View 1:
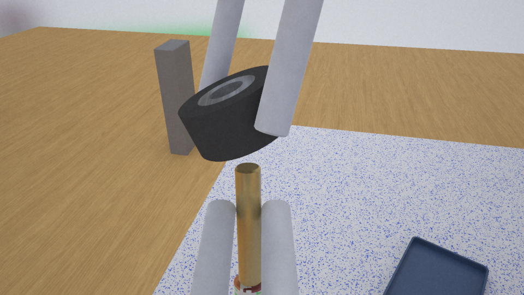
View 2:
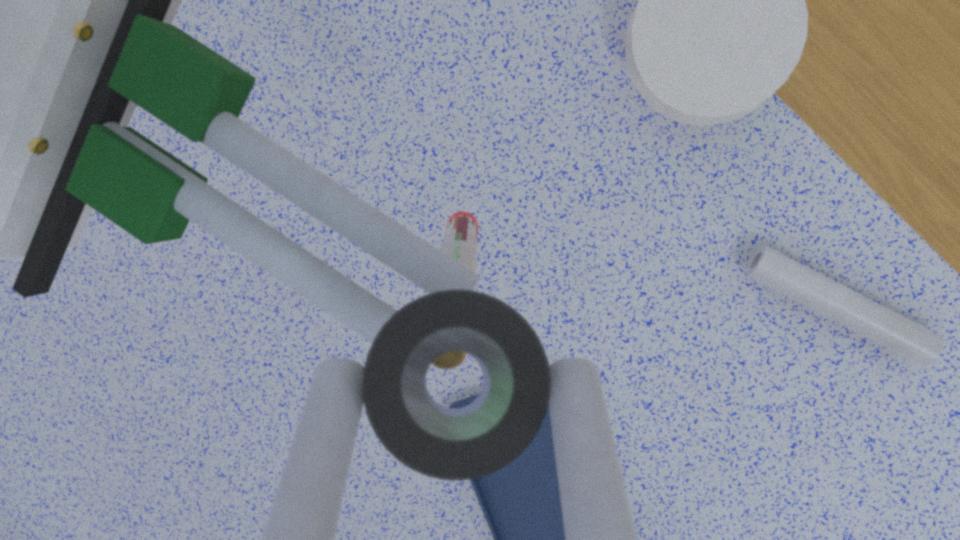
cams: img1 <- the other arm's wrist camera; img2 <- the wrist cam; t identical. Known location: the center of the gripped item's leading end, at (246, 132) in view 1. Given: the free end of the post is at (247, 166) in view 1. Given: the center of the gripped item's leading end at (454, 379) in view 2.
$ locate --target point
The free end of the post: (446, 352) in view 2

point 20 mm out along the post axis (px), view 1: (246, 114)
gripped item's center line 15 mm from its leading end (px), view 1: (229, 97)
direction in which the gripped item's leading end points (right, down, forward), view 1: [0.39, 0.82, 0.42]
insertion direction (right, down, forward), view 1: [0.01, 0.95, 0.32]
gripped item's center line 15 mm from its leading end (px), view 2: (457, 382)
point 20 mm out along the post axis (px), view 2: (441, 389)
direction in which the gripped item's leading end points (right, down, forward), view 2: [-0.07, 0.13, 0.99]
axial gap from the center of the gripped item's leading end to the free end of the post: 12.3 mm
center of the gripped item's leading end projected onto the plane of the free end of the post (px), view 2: (456, 357)
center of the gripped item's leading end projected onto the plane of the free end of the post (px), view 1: (247, 163)
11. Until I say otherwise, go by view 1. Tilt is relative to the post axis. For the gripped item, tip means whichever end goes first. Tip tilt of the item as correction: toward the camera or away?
As correction, the tip should be tilted 8° toward the camera.
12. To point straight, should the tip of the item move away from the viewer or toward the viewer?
toward
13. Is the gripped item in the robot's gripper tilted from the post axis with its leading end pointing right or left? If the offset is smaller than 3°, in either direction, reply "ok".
right
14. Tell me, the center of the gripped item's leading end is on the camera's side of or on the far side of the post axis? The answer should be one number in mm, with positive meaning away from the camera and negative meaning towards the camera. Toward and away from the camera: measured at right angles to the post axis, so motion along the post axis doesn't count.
2.9
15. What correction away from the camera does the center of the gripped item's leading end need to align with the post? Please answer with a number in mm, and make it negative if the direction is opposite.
-2.9
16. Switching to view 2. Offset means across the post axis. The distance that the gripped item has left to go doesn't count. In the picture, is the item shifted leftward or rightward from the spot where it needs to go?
It's shifted rightward.
